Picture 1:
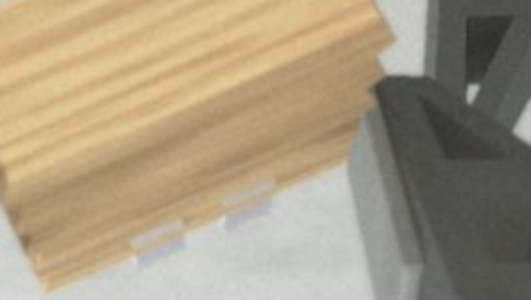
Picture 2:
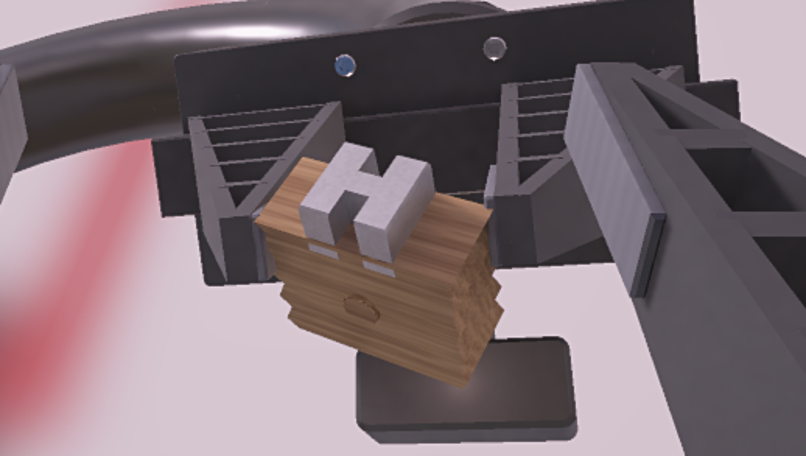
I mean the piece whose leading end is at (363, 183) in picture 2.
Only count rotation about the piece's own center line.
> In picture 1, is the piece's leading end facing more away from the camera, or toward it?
Away
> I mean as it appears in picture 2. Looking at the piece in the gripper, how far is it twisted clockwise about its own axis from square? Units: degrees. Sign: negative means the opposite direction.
24.1
